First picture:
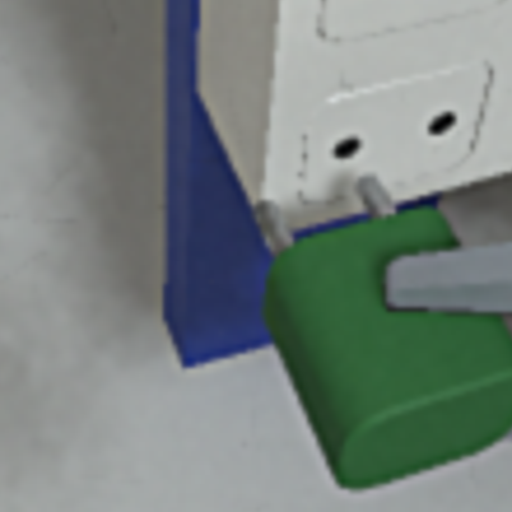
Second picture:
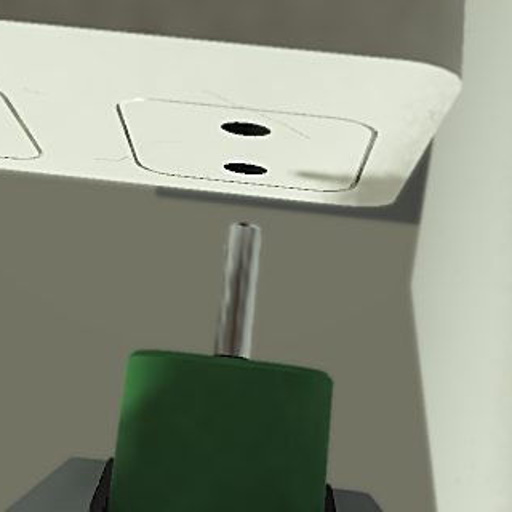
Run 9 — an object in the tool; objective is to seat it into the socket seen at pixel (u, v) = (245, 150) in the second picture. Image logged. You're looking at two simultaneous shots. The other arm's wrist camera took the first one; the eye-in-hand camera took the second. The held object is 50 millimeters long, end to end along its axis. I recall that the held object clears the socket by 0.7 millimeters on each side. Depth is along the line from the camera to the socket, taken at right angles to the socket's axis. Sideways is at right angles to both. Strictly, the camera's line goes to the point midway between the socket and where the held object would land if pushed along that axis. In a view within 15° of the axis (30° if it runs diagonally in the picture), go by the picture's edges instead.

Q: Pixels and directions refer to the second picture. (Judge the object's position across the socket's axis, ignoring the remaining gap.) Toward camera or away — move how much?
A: 18.5 mm toward the camera.
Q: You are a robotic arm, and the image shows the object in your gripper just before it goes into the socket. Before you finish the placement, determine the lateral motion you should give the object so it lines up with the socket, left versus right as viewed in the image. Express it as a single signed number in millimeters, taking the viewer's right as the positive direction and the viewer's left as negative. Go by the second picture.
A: -0.9 mm
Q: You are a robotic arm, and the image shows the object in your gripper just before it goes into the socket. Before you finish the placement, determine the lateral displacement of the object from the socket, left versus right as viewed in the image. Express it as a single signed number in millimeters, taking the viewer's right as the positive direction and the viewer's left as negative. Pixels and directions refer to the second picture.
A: +0.9 mm
